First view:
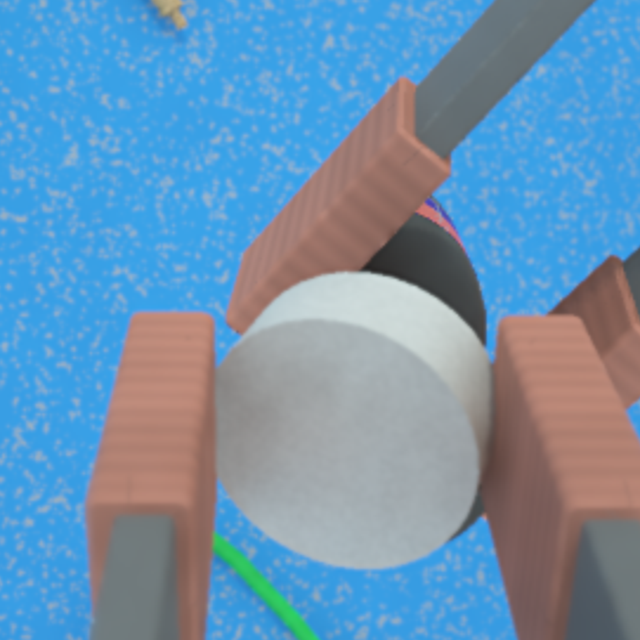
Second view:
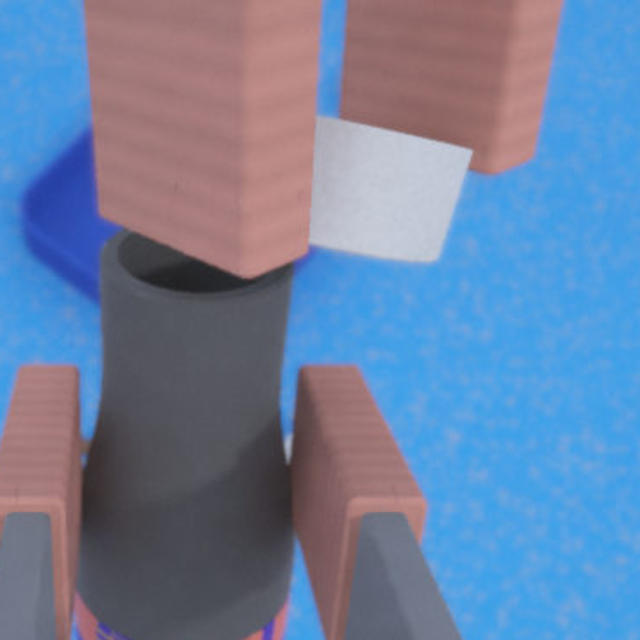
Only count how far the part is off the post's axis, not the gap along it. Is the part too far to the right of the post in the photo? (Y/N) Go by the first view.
N

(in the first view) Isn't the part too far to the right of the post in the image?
No

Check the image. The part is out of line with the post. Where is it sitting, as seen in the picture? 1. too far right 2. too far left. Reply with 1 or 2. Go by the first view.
2

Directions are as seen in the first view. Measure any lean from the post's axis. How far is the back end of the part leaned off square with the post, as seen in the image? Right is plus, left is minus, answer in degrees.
-21°

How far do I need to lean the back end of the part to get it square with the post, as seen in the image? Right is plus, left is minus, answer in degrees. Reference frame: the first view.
21°

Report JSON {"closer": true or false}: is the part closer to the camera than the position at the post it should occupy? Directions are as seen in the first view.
{"closer": true}

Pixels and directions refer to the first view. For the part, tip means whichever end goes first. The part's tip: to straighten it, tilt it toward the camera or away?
Away, by 2°.
